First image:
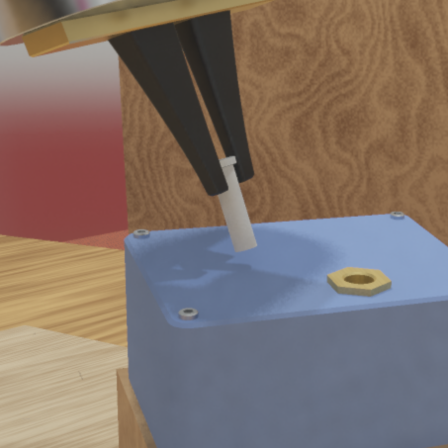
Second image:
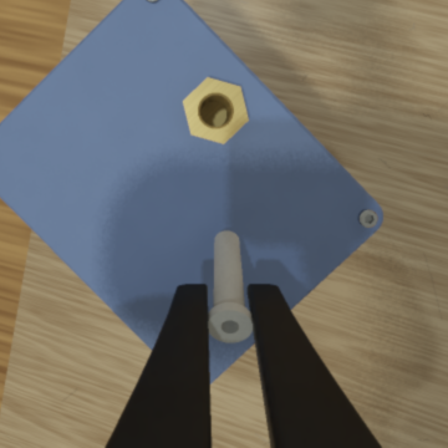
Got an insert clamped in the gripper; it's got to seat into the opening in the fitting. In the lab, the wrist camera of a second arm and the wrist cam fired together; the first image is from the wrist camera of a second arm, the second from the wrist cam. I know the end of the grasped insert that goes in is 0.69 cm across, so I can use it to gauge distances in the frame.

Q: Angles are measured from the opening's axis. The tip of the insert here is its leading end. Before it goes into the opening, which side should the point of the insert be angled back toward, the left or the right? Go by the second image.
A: It should be angled back toward the left.

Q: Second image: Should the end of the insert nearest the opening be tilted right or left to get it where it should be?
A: left

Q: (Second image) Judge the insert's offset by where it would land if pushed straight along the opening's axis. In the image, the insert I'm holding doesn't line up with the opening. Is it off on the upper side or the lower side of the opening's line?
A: lower

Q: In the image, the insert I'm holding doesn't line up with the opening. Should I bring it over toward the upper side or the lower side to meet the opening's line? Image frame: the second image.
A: upper

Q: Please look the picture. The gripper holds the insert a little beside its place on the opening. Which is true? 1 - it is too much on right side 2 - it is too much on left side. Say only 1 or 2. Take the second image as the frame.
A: 1

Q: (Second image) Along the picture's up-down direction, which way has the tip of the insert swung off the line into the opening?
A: Upward

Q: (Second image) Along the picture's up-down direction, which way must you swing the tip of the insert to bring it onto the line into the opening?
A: Downward
